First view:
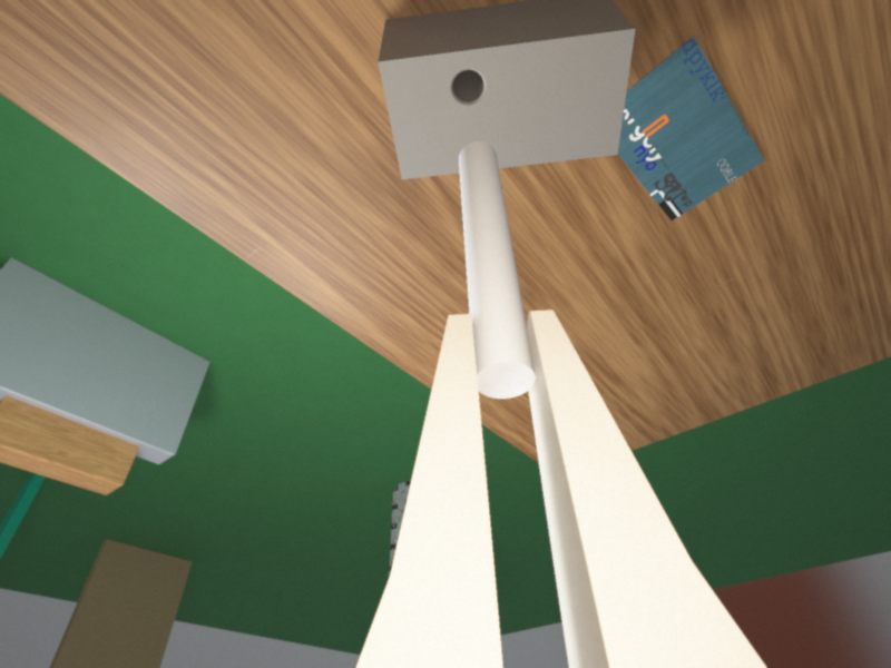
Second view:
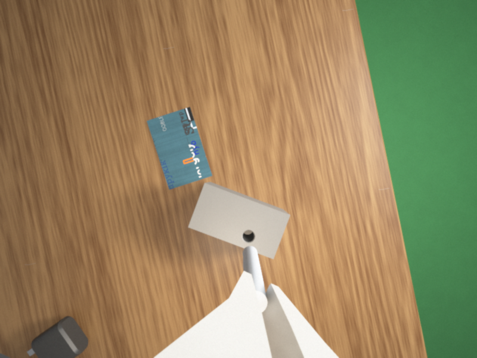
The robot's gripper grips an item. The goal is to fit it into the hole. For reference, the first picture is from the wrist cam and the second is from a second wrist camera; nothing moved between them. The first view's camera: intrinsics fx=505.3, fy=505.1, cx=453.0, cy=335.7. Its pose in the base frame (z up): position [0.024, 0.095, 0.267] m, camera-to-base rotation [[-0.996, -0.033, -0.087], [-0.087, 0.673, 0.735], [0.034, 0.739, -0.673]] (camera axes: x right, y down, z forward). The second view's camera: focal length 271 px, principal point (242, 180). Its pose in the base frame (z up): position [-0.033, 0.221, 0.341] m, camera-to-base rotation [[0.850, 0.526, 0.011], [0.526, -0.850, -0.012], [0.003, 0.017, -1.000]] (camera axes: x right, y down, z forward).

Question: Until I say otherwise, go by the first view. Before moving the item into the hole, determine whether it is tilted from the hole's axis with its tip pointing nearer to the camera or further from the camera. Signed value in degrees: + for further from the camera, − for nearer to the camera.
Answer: 0
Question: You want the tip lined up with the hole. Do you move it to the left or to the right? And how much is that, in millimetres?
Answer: 0 mm
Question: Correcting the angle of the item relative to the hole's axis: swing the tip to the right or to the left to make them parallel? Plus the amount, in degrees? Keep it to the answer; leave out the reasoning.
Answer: 0°
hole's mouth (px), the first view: (468, 87)
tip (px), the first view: (477, 159)
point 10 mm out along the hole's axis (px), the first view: (469, 98)
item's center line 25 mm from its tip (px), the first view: (483, 205)
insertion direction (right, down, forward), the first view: [-0.03, -0.74, 0.67]
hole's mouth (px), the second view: (248, 236)
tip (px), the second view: (249, 253)
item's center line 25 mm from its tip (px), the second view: (251, 263)
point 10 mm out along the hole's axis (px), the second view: (248, 238)
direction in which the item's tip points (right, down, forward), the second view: [-0.01, -0.02, 1.00]
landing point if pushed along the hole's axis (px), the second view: (248, 237)
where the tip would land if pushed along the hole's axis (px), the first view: (467, 84)
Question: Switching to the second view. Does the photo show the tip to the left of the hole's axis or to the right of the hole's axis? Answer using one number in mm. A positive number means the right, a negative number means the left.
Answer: 0
